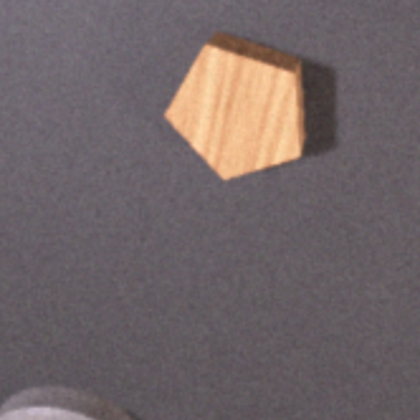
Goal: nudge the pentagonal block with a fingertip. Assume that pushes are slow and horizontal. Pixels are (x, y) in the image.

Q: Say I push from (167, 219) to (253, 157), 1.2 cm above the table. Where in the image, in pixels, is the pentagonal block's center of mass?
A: (242, 107)

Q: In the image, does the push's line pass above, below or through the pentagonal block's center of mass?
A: Below it

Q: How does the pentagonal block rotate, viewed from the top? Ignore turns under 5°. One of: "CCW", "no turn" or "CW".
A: CCW
